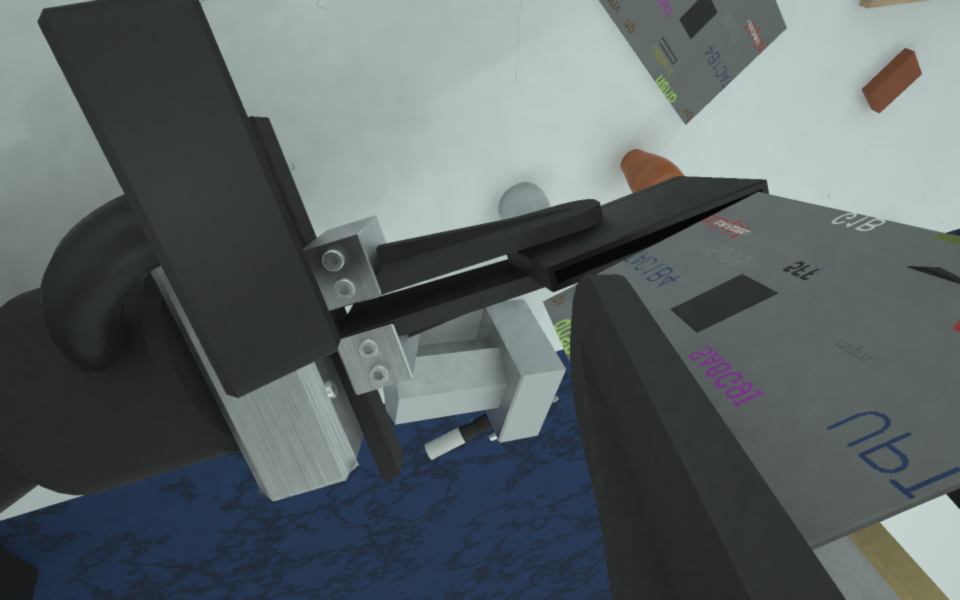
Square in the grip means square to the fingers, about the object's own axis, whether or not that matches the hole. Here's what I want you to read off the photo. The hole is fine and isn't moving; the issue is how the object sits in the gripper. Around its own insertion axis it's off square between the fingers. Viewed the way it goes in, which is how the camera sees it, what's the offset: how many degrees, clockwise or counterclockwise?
26.9 degrees counterclockwise
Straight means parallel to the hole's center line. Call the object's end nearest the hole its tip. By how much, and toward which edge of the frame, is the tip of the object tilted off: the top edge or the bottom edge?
6.1° toward the top edge
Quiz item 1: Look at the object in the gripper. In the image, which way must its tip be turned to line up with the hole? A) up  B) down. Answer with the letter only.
B
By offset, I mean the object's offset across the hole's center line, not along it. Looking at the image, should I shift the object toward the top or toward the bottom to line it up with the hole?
Shift it toward the top of the image.
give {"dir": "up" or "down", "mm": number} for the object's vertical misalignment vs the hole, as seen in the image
{"dir": "down", "mm": 4.0}
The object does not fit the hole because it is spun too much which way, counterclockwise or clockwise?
counterclockwise
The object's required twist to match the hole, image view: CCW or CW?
CW
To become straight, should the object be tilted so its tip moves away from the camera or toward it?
It should be tilted so its tip moves toward the camera.
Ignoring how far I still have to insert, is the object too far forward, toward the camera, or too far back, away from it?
It's too far forward.
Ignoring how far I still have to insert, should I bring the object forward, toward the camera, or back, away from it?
I should bring it back.
